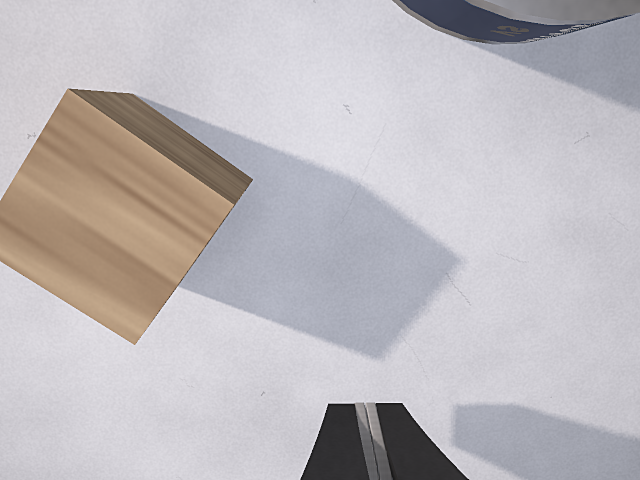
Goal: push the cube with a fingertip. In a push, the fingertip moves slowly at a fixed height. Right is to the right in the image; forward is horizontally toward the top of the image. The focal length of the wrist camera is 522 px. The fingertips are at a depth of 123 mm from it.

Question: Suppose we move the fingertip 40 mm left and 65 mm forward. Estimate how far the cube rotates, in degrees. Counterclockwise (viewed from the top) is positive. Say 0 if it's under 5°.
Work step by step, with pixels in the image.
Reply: The push goes from (364, 426) to (176, 145).
In the image, it goes mostly up.
The center of mass is at (133, 207). Projected to the push's height, it's at (126, 211).
The push's line passes right of the center of mass.
Pushing up, right of the center of mass, turns it counterclockwise.
Answer: 45

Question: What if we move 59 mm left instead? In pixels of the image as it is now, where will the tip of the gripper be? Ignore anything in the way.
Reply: (108, 429)

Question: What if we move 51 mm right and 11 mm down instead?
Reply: (558, 398)

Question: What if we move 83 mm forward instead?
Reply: (373, 55)
